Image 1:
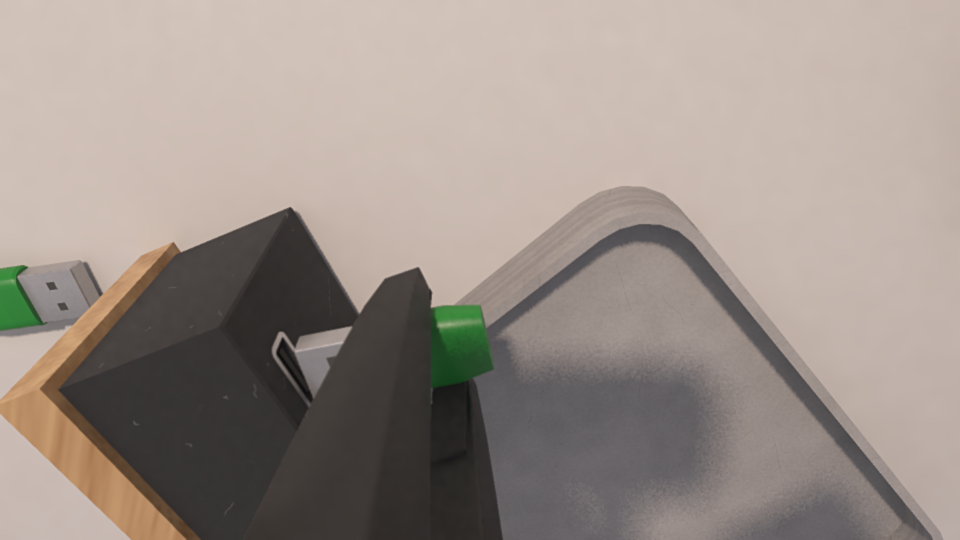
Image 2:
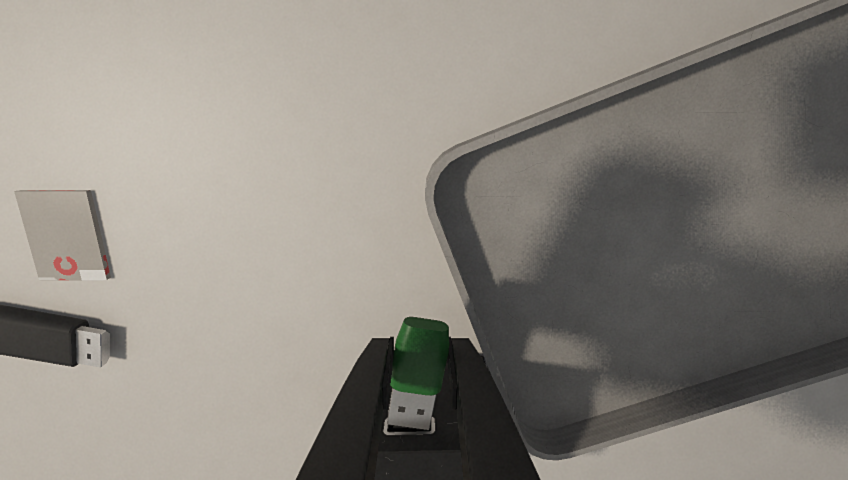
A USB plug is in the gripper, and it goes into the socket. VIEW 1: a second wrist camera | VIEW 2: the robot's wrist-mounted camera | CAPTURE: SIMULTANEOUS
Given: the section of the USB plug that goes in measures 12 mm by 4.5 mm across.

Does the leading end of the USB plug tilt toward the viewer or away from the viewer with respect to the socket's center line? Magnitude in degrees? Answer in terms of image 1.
Toward, 6 deg
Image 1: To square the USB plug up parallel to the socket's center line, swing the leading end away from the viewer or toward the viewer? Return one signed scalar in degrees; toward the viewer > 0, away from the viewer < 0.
-6
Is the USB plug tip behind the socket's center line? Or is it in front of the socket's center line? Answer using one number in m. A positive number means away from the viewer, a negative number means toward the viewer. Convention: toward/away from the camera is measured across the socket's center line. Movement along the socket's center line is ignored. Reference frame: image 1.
-0.0014
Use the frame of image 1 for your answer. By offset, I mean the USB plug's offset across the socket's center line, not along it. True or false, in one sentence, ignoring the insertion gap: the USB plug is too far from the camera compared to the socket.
False, it is not too far from the camera.
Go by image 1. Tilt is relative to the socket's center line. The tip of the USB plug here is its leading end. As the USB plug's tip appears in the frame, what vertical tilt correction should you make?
Tip tilted down
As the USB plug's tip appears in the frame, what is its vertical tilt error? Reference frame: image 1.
Tip tilted up
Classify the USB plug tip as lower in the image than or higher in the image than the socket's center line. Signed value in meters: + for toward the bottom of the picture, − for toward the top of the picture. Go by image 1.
0.0006
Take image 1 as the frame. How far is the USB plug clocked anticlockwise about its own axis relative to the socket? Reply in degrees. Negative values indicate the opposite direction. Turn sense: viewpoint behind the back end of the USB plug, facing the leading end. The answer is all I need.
0
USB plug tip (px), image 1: (307, 371)
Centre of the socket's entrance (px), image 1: (297, 372)
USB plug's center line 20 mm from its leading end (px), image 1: (421, 350)
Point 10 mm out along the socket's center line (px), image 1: (349, 352)
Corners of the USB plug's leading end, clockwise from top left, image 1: (298, 335), (321, 390), (316, 407), (292, 351)
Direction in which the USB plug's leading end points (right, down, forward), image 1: [-0.98, 0.19, 0.05]
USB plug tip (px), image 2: (408, 422)
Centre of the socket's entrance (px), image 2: (409, 425)
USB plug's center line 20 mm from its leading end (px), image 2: (419, 360)
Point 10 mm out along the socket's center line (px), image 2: (408, 395)
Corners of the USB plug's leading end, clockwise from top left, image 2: (388, 413), (429, 419), (429, 430), (386, 424)
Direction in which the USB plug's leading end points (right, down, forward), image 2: [-0.16, 0.95, 0.27]
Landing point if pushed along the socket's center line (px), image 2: (408, 429)
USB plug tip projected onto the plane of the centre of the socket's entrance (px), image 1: (295, 376)
